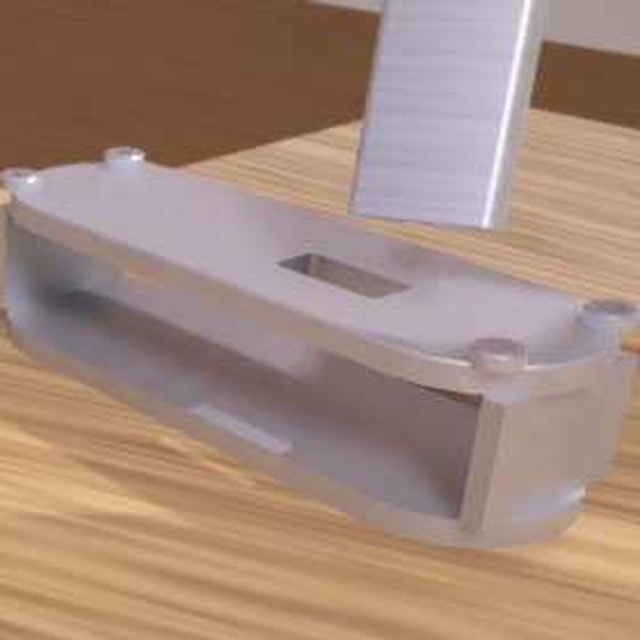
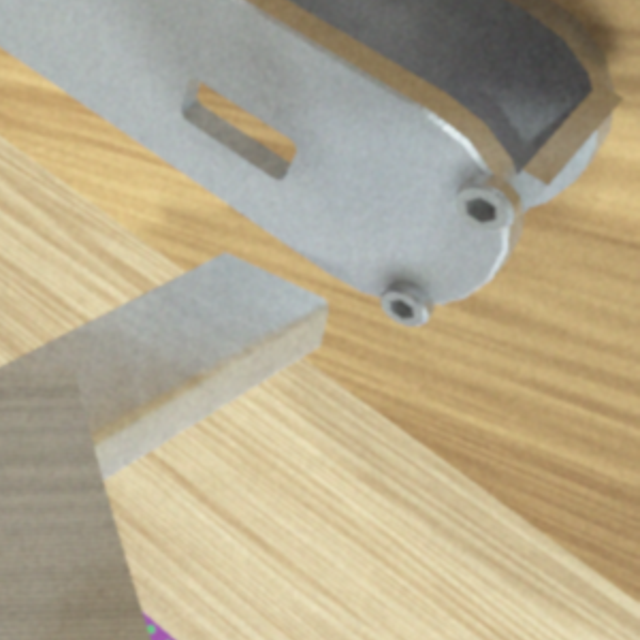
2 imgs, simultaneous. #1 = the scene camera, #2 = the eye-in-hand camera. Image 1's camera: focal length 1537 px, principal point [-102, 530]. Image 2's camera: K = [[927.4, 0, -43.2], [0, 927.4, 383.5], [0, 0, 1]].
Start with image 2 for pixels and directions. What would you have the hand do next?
Tilt the held insert's tail end 14 degrees to the right and 13 degrees away from the viewer, pivoting on its tip. Turn it 21 degrees clockwise, as seen from its tail end. Shift the held insert 18.2 mm to the left and 3.5 mm toward the viewer. Then guide it straight in.
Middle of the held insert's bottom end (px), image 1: [424, 222]
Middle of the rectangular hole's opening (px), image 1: [342, 275]
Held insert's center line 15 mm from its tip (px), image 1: [449, 87]
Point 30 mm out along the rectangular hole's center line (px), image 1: [375, 33]
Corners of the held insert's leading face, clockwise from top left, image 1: [343, 213], [492, 227], [506, 232], [362, 217]
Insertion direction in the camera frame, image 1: [0.01, 0.88, 0.48]
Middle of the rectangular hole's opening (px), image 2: [236, 129]
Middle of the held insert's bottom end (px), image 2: [268, 299]
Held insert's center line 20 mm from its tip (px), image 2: [158, 360]
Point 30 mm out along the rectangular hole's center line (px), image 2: [82, 275]
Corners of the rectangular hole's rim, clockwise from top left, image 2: [189, 74], [299, 145], [282, 184], [179, 115]
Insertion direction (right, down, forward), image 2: [0.70, -0.66, 0.28]
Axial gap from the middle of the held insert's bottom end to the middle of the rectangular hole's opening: 12.6 mm
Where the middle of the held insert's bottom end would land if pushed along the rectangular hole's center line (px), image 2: [326, 238]
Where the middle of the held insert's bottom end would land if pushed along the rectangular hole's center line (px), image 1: [407, 326]

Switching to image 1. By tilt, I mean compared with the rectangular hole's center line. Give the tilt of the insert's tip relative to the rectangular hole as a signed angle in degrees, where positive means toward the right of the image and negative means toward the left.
-2°
